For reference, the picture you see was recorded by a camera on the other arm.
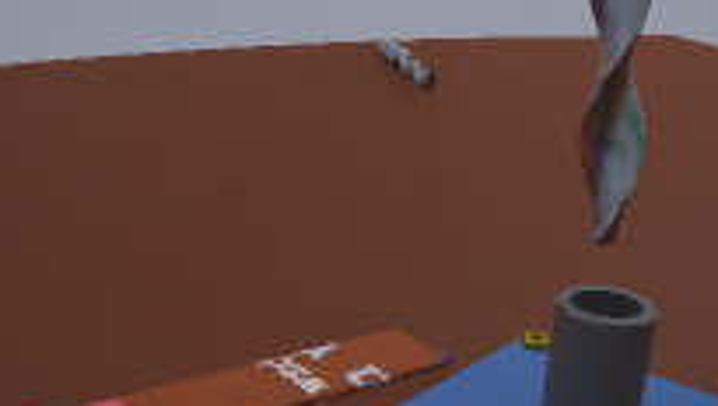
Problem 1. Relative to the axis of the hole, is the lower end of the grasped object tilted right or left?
Right

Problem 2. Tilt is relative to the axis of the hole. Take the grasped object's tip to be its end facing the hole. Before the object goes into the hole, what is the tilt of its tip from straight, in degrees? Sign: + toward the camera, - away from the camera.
+4°

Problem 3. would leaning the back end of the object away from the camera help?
no
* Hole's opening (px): (607, 303)
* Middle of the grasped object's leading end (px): (605, 238)
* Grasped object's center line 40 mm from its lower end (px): (619, 7)
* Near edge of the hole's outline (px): (605, 317)
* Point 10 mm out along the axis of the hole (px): (615, 249)
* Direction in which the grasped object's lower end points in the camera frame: [-0.03, 0.95, 0.30]
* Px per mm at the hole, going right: 5.7
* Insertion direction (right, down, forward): [-0.09, 0.92, 0.37]
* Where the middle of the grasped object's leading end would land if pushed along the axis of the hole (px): (596, 298)
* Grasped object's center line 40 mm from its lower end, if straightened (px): (637, 10)
